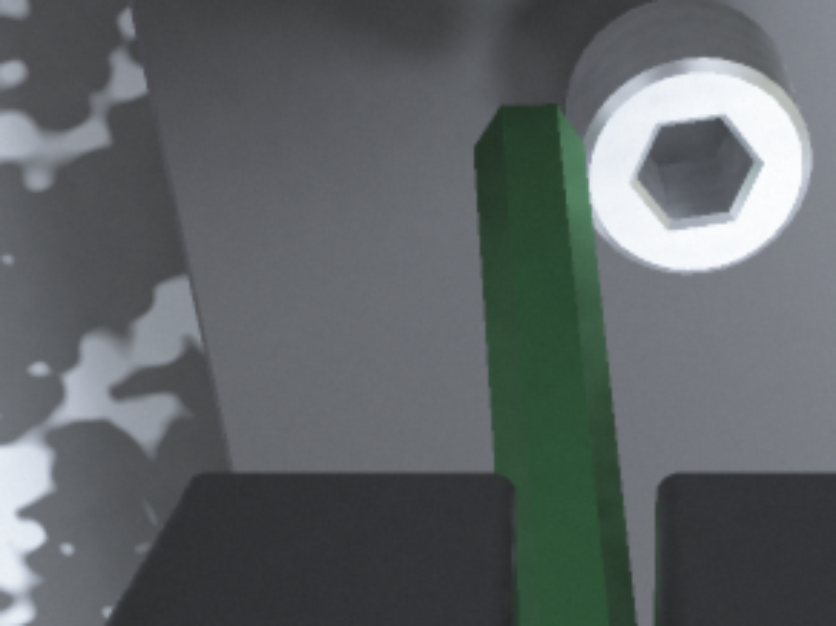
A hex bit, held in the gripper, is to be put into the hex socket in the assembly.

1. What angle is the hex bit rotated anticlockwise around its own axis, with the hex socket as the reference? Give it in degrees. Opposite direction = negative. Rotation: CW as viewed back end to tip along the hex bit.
-6
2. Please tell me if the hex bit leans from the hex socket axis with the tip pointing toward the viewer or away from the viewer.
Toward
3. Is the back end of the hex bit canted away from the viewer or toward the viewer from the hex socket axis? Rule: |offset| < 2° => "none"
Away
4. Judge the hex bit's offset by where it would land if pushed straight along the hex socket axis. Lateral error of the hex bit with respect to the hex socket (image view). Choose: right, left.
Left
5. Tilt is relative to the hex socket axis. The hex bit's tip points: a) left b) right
b
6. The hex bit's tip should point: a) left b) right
a
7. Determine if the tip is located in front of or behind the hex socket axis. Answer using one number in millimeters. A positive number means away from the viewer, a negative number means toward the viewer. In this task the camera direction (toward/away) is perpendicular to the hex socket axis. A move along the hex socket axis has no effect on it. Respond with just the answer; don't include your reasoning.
-3
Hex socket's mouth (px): x=696, y=173
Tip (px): x=528, y=142
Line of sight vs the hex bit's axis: 34°
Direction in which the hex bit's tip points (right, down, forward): [-0.06, -0.72, 0.69]
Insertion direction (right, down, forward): [-0.09, -0.61, 0.79]
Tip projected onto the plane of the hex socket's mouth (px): x=527, y=137
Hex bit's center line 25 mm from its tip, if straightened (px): x=589, y=507
